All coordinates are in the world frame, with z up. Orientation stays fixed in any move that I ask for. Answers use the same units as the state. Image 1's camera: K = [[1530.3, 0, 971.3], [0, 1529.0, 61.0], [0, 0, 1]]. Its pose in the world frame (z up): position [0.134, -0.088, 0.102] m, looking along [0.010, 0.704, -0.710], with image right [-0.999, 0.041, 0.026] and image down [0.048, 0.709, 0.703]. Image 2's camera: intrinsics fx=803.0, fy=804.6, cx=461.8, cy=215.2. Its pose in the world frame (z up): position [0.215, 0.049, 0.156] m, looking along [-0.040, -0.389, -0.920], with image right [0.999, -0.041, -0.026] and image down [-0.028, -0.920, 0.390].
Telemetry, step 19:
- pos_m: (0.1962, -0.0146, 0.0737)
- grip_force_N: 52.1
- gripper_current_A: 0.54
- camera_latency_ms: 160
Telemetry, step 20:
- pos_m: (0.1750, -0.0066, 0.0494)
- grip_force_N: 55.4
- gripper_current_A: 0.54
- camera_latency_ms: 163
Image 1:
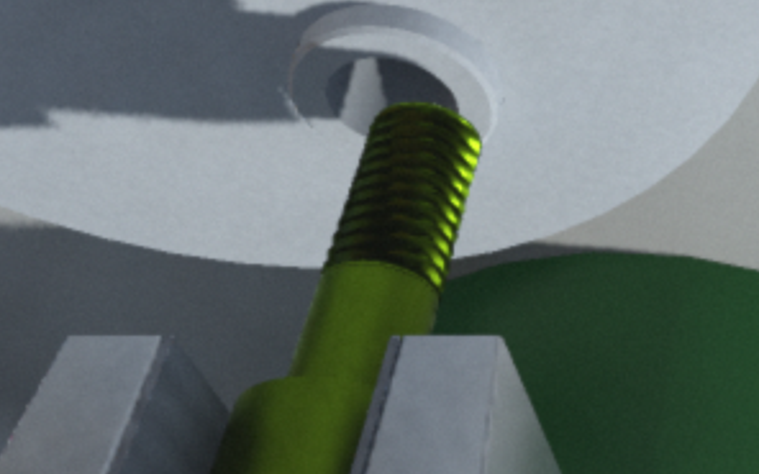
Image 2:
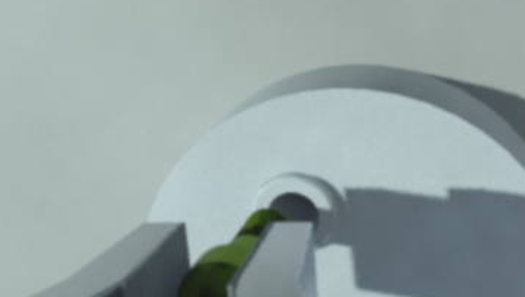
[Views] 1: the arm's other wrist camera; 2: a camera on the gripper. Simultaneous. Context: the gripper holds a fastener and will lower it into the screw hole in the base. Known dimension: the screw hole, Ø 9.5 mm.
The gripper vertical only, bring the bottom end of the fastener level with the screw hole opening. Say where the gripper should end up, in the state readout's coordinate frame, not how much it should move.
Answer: (0.1750, -0.0066, 0.0456)
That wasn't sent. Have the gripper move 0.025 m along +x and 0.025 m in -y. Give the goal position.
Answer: (0.2000, -0.0316, 0.0494)
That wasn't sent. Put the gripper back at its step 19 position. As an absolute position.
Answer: (0.1962, -0.0146, 0.0737)
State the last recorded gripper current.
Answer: 0.54 A
